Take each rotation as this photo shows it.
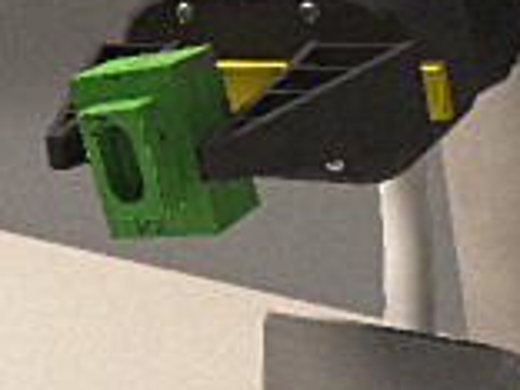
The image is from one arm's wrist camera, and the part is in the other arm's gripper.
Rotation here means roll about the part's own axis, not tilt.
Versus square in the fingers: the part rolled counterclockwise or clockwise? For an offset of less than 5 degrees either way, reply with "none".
counterclockwise
